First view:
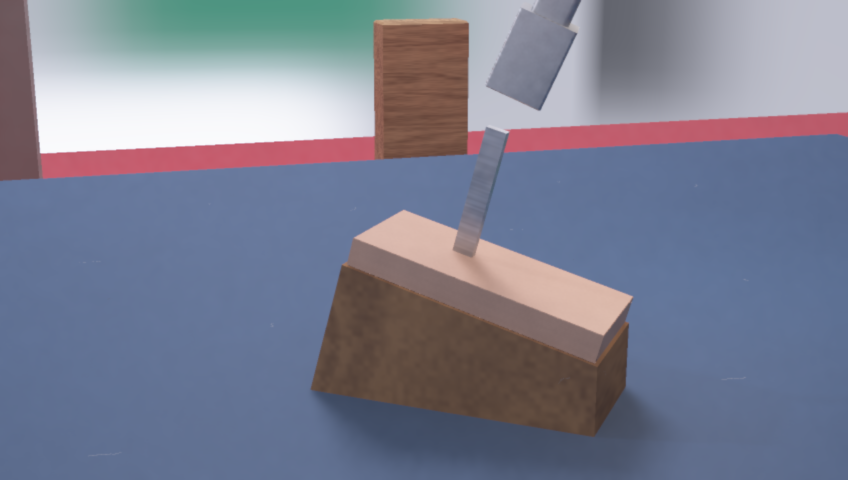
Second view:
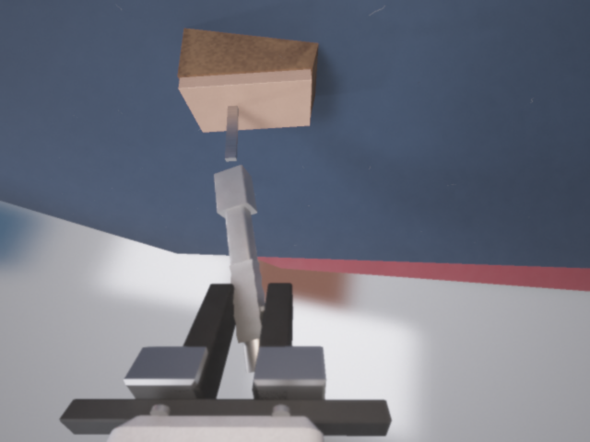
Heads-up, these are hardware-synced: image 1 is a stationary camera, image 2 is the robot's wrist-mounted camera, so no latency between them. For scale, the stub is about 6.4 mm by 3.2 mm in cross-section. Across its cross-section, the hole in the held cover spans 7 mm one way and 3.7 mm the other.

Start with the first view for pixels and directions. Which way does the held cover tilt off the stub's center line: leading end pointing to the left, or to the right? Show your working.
Leading end at (514, 94)
20 mm back along its center line: (544, 30)
If it were straight, that would be at (533, 26)
The difference has a component of 11.5 px to the right
At about 3.56 px/mm, that's 11.5 / 3.56 = 3.2 mm
Its back end leans asin(3.2 / 20) = 9° that way, so its leading end points to the left
Answer: left
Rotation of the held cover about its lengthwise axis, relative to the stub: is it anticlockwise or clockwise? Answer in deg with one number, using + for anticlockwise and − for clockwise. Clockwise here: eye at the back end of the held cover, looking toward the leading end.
13
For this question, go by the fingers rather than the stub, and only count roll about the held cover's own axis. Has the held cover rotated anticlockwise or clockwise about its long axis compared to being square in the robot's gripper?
anticlockwise
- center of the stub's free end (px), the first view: (497, 129)
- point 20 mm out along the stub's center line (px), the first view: (516, 63)
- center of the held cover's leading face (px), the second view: (233, 175)
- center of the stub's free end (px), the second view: (230, 159)
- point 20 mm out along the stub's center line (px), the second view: (229, 189)
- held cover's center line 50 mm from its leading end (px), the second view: (243, 258)
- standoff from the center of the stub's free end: 11.2 mm
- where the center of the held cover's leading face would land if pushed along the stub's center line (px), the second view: (233, 159)
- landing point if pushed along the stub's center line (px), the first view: (504, 131)
